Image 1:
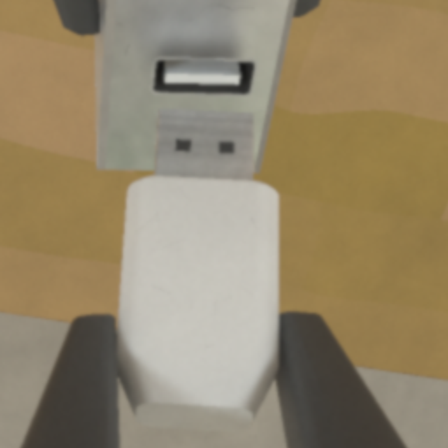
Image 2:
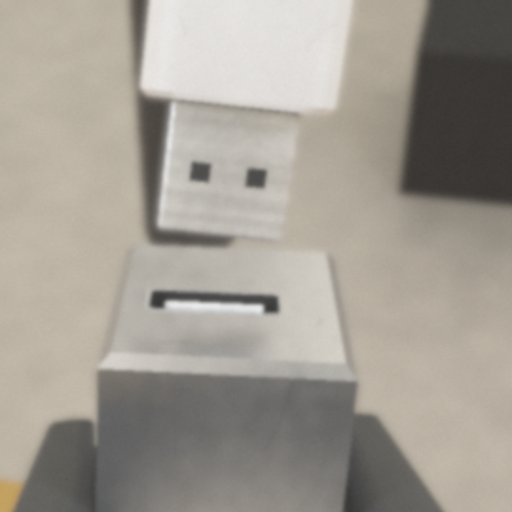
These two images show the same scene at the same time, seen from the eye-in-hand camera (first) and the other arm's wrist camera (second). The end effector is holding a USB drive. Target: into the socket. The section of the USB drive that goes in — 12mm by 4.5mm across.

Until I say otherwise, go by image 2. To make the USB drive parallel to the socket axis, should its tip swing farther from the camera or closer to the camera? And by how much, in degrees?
farther, 12°
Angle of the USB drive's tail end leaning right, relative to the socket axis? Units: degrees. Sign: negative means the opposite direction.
+4
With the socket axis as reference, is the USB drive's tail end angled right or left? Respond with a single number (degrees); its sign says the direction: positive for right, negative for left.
+4
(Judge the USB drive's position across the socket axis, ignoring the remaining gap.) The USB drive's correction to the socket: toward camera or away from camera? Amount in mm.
Toward camera, 1.8 mm.
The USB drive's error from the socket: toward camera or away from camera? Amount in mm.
Away from camera, 1.8 mm.
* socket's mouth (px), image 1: [203, 77]
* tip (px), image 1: [204, 120]
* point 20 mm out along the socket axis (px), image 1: [215, 185]
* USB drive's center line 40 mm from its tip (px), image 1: [194, 410]
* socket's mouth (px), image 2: [214, 301]
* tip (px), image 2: [219, 233]
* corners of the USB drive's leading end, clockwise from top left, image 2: [157, 224], [278, 237], [282, 243], [157, 229]
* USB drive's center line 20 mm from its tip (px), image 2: [247, 14]
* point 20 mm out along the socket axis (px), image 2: [226, 93]
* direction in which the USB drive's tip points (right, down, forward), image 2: [-0.10, 0.94, 0.31]
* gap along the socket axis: 6.4 mm
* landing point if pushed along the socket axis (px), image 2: [215, 295]
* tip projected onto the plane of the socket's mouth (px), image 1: [201, 88]
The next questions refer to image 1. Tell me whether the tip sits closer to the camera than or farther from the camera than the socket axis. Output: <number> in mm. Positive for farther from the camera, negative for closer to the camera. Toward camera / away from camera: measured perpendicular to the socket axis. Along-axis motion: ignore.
+1.7
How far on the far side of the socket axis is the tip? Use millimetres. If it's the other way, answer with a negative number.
+1.7
